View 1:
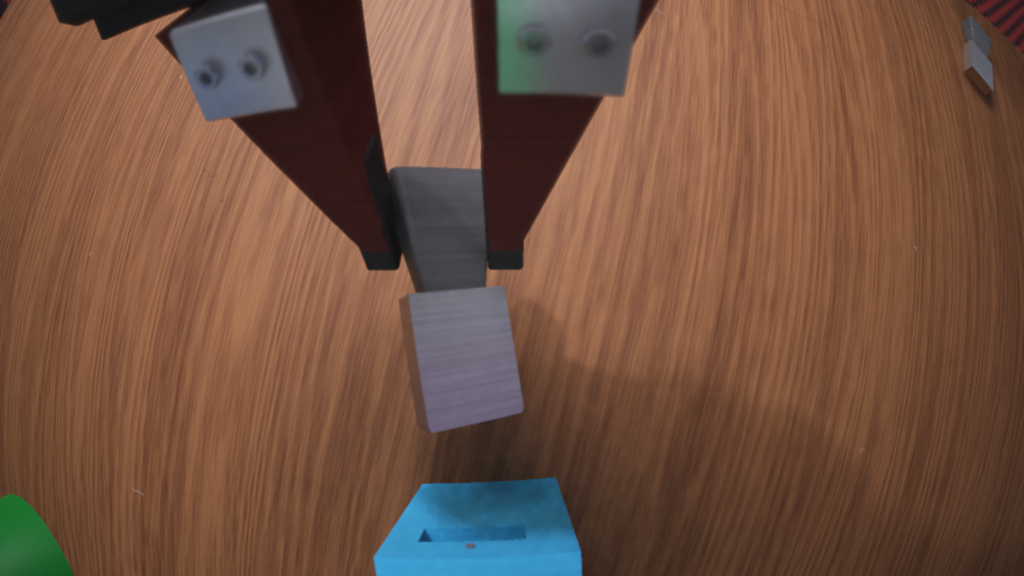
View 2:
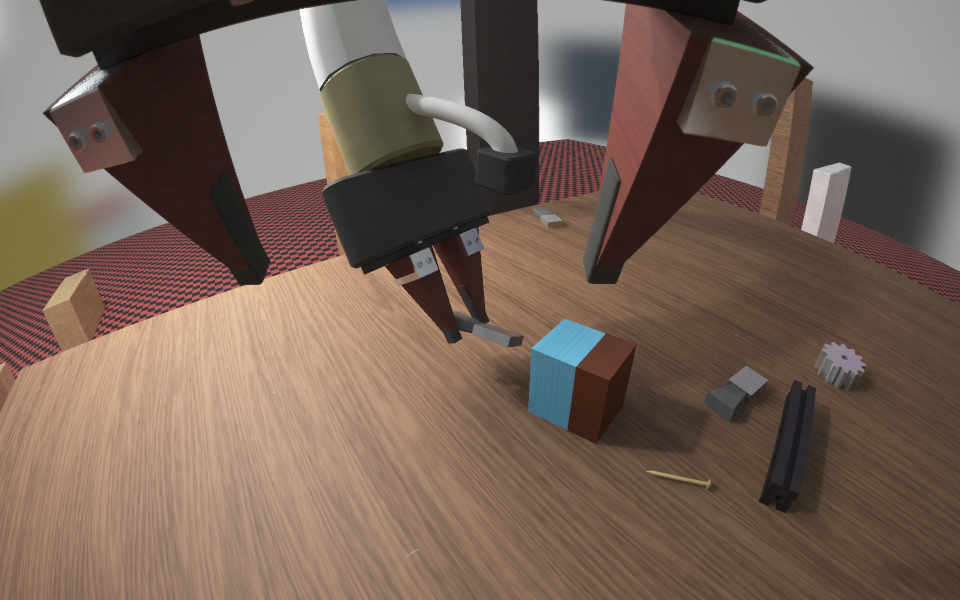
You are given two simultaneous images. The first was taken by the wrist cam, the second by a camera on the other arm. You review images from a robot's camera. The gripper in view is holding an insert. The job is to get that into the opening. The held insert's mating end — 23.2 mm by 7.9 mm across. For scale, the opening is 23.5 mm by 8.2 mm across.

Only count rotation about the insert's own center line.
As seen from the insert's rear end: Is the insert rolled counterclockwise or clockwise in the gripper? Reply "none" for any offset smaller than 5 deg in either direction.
counterclockwise
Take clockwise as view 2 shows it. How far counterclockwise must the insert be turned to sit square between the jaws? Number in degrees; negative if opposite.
30
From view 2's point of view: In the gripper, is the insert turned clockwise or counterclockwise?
clockwise
